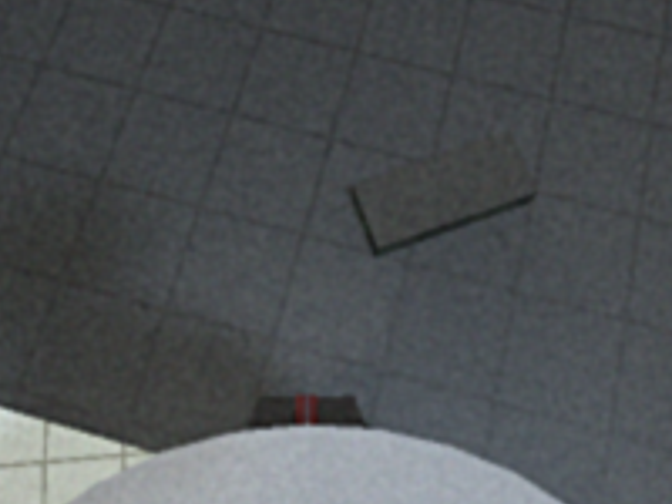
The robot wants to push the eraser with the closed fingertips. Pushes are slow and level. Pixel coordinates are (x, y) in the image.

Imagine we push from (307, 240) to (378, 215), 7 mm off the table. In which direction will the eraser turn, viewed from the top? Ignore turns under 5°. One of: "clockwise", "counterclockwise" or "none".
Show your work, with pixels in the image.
In the image, it goes mostly right.
The center of mass is at (443, 194).
The push's line passes through the center of mass.
Pushing right, through the center of mass, slides it with almost no turn.
Answer: none
